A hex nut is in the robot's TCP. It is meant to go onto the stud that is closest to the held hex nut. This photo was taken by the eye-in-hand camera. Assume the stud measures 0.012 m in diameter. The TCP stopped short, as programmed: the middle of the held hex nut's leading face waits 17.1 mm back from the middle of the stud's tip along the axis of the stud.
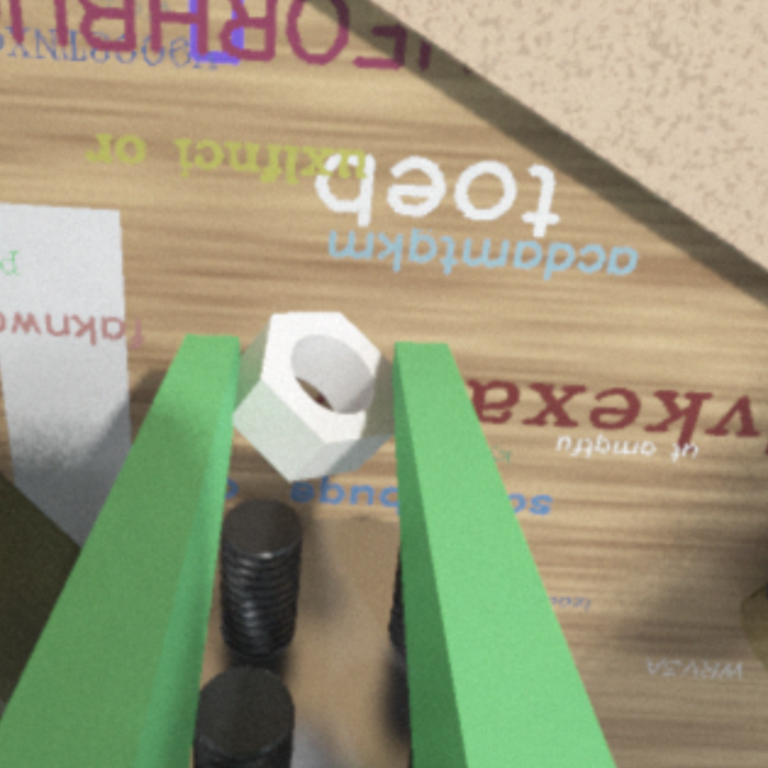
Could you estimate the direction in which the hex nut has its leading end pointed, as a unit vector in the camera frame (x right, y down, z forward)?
[-0.48, 0.62, 0.61]

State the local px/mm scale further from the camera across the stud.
5.1

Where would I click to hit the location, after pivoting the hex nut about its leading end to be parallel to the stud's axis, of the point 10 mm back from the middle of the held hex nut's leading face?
(300, 353)

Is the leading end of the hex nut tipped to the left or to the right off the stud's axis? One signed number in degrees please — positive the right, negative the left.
-25

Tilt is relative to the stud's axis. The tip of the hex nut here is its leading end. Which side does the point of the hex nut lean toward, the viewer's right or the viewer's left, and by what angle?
The viewer's left, 25°

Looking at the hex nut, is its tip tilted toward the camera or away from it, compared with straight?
away

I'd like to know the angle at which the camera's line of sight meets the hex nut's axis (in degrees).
44°

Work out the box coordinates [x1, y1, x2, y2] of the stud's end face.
[221, 496, 302, 555]

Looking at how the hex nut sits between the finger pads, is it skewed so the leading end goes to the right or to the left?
left

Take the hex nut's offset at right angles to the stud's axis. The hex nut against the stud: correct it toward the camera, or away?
toward the camera

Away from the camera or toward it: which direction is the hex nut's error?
Away from the camera.

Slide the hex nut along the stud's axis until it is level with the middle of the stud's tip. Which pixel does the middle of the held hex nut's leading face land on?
(291, 507)

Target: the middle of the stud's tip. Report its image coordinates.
(262, 525)

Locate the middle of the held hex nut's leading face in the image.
(297, 414)

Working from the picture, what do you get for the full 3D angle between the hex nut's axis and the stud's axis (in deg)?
29°
